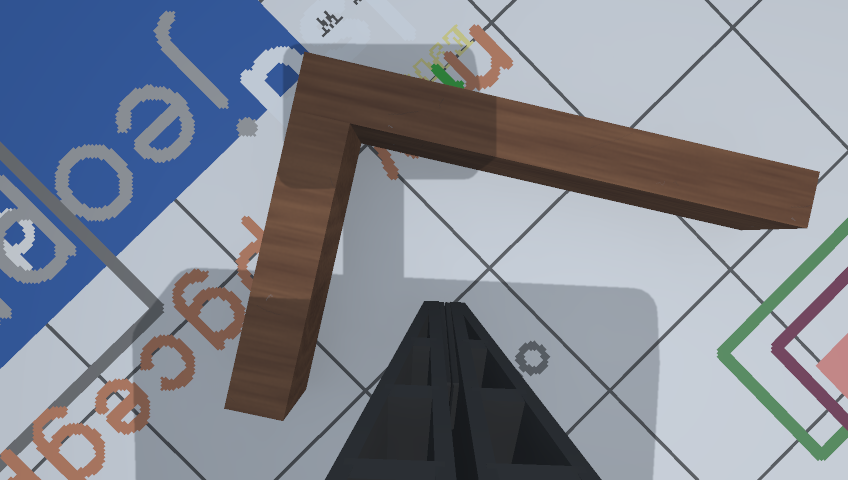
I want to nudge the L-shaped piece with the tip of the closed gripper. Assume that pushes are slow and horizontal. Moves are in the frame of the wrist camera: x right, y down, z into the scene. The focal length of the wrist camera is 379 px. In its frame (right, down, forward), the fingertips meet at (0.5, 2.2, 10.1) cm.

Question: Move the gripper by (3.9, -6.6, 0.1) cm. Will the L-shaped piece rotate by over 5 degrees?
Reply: Yes.
